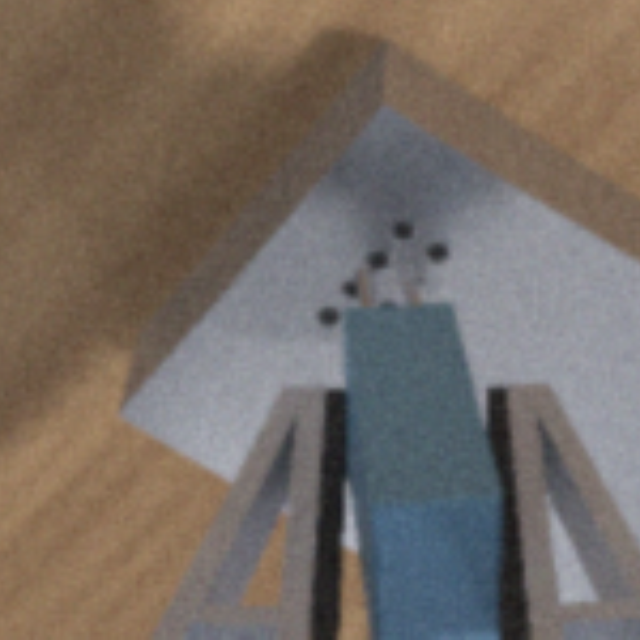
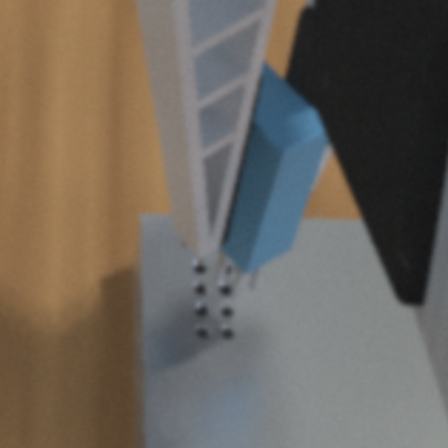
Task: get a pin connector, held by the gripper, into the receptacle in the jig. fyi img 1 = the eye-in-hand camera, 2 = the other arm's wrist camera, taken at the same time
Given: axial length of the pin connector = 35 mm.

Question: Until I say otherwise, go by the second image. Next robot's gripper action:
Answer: Tilt the pin connector's rear end 3° to the left and 5° toward the viewer, pivoting on its tip. Roll it 37° clockwise, as seen from its rear end. Shift the pin connector 1 mm toward the viewer. Then guide it straight in.
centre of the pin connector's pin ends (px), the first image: [388, 328]
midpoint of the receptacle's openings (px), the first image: [383, 286]
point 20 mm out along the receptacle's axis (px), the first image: [380, 418]
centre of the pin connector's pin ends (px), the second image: [220, 265]
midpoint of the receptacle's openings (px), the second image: [214, 299]
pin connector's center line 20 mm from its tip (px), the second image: [246, 174]
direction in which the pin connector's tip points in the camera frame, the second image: [-0.05, 0.59, 0.81]
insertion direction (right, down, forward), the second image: [0.02, 0.53, 0.85]
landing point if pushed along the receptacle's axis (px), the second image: [213, 294]
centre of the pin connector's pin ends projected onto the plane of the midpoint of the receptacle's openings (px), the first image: [388, 279]
